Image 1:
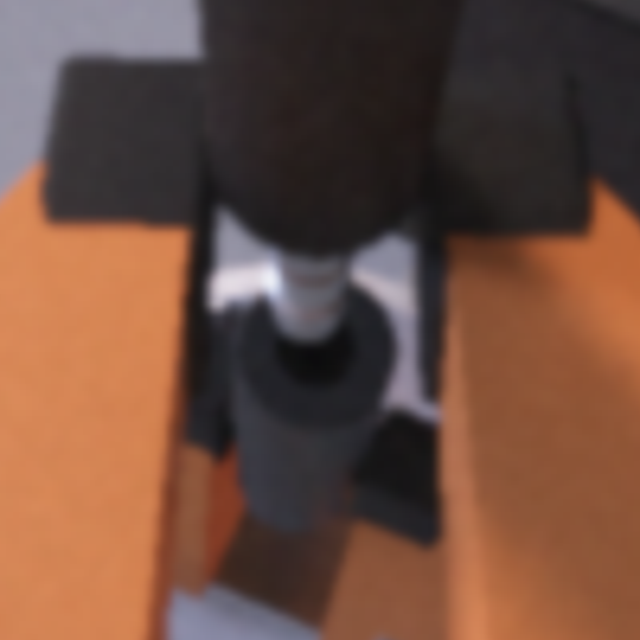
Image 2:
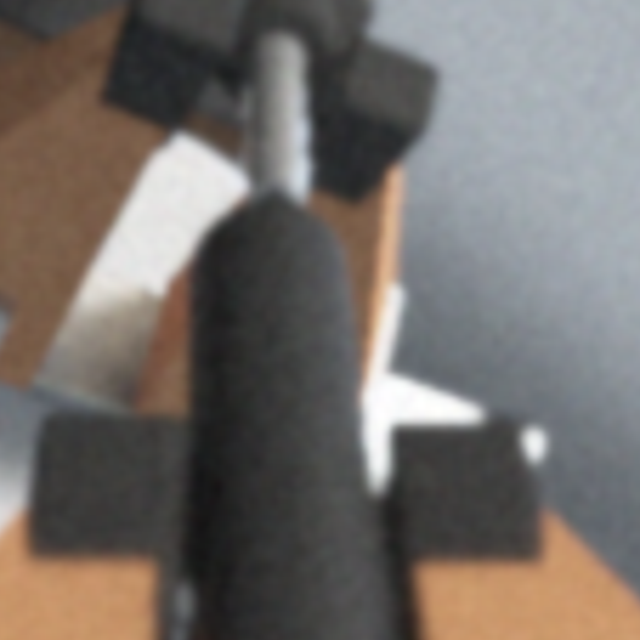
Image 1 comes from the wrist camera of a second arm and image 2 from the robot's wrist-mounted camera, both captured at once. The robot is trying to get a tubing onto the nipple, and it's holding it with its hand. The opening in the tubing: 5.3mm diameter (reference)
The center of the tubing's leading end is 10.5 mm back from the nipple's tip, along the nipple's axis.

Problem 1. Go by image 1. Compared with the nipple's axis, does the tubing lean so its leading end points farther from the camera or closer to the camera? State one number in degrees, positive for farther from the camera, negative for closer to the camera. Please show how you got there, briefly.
Leading end at (316, 348)
50 mm back along its center line: (297, 467)
If it were straight, that would be at (303, 494)
The difference has a component of 26.6 px farther from the camera
At about 11.22 px/mm, that's 26.6 / 11.22 = 2.4 mm
Its tail end leans asin(2.4 / 50) = 3° that way, so its leading end points closer to the camera
So: -3
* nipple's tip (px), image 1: (307, 308)
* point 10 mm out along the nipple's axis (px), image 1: (304, 351)
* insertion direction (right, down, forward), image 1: [0.05, -0.27, -0.96]
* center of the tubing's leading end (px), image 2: (267, 270)
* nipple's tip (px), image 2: (275, 205)
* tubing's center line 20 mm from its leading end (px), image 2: (277, 427)
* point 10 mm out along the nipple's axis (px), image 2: (275, 274)
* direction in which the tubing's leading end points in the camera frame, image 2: [-0.06, -0.60, 0.80]
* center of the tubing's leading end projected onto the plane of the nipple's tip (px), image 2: (267, 197)
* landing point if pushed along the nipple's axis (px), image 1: (320, 303)
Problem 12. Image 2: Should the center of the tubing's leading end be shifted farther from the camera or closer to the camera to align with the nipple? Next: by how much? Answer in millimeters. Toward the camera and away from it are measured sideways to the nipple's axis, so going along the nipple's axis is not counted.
0.6 mm farther
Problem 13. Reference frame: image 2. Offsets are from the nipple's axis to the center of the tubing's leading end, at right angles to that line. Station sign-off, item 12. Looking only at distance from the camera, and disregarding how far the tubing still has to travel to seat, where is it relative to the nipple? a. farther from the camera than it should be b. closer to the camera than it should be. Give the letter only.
b
